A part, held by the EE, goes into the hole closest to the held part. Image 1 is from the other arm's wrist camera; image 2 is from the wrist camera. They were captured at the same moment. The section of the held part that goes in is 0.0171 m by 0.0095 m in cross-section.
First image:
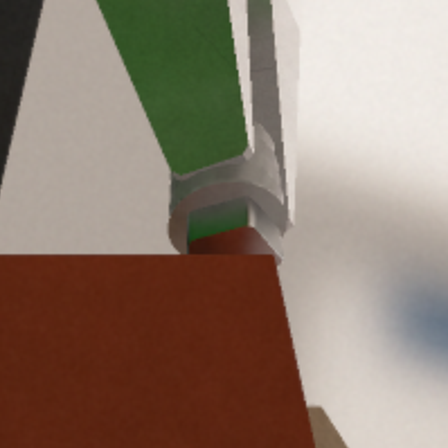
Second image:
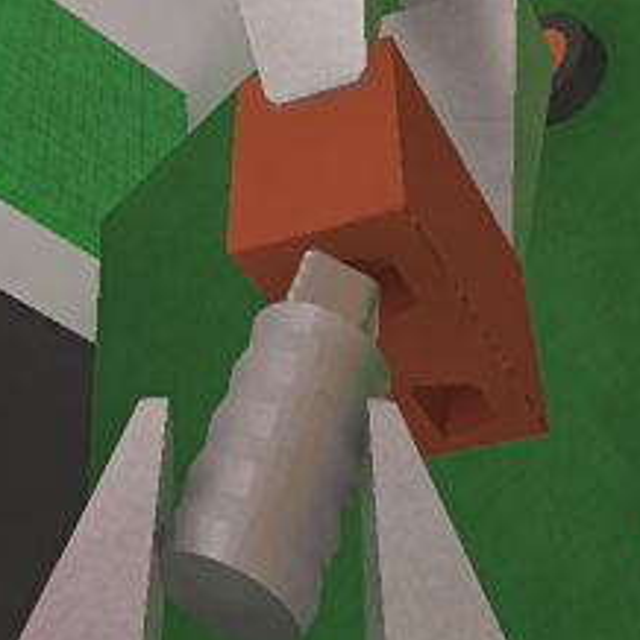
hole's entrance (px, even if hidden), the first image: [171, 292]
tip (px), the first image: [228, 254]
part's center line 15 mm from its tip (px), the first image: [225, 205]
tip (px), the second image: [343, 297]
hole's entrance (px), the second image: [371, 290]
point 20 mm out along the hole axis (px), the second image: [379, 438]
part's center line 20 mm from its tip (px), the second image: [285, 449]
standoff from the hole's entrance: 7.1 mm
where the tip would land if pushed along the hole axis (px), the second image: [342, 247]
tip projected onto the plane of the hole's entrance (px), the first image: [234, 292]
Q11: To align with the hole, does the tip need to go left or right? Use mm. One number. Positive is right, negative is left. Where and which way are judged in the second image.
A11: +3.6
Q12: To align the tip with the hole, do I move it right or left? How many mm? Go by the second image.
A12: 3.6 mm right
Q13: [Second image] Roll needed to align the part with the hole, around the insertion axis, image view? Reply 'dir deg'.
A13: ccw 23
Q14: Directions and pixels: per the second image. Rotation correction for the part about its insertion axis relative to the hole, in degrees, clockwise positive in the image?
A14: -23
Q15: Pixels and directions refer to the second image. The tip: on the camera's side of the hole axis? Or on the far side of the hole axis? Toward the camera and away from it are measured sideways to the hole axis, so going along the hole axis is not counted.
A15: camera's side
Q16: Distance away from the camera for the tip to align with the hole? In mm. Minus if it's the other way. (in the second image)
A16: +9.6
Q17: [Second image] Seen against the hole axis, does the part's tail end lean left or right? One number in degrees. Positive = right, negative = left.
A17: -20
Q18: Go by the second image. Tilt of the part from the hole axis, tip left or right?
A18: right
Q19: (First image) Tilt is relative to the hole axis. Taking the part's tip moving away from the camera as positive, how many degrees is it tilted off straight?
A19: -20°
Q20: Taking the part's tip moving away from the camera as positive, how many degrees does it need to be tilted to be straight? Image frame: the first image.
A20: 20°
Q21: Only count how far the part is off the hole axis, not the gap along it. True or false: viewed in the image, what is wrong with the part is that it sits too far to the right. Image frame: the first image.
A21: True
